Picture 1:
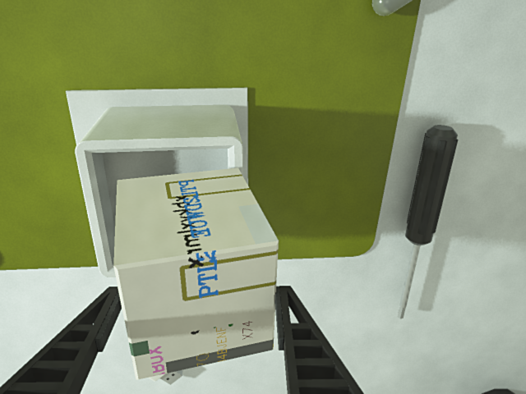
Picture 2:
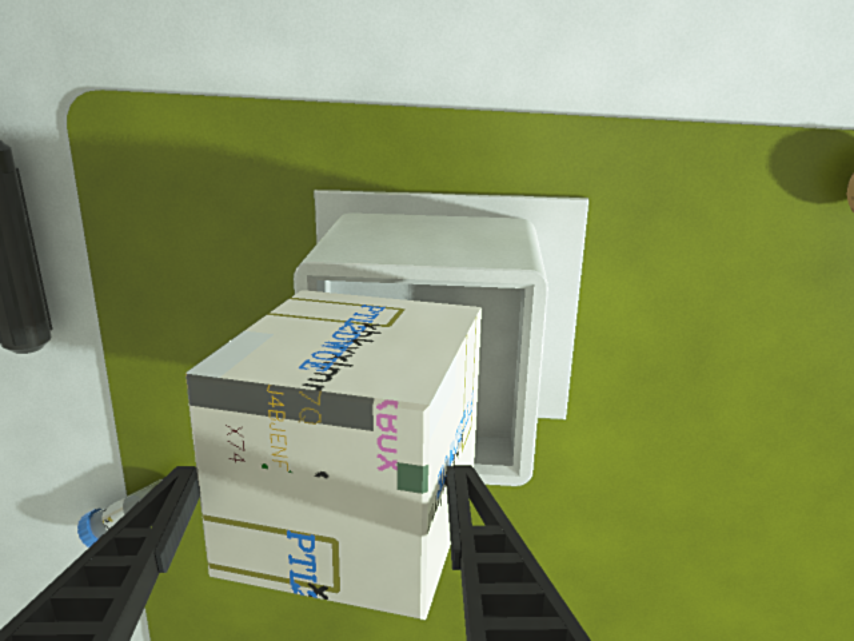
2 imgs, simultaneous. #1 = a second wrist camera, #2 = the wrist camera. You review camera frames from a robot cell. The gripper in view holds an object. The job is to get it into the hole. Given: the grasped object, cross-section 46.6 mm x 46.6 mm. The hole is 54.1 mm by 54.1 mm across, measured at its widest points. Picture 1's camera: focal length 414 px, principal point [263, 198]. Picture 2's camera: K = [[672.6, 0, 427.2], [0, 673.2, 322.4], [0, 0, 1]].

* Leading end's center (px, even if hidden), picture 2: [389, 381]
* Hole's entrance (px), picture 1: [167, 212]
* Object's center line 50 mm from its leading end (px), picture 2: [315, 488]
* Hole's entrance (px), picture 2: [418, 381]
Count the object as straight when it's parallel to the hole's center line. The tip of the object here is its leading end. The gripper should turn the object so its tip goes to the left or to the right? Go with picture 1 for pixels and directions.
So the tip goes to the right.
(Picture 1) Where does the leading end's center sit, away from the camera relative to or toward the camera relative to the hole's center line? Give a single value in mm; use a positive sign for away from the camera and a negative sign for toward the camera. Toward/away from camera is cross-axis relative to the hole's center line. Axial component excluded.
1.1
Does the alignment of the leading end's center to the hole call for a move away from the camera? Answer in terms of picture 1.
No
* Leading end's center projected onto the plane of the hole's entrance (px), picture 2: [392, 371]
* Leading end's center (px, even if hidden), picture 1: [183, 222]
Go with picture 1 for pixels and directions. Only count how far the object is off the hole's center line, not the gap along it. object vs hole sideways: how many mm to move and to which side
7.3 mm, left
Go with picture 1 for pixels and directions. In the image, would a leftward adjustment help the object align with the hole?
Yes
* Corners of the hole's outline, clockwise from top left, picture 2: [314, 282], [525, 291], [512, 470], [325, 459]
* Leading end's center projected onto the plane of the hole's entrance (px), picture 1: [184, 216]
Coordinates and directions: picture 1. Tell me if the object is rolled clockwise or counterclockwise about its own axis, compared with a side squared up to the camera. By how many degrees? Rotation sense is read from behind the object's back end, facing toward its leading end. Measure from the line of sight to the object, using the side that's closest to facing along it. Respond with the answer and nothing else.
Clockwise, 6°
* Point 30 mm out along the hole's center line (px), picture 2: [405, 442]
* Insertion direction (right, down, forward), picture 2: [0.09, -0.39, 0.92]
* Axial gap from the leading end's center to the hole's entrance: 5.8 mm
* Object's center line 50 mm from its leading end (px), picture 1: [202, 305]
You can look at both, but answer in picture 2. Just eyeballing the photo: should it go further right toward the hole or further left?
It should go further right.
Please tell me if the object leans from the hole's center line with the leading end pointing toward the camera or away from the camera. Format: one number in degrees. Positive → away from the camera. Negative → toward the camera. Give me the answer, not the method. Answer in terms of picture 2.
1
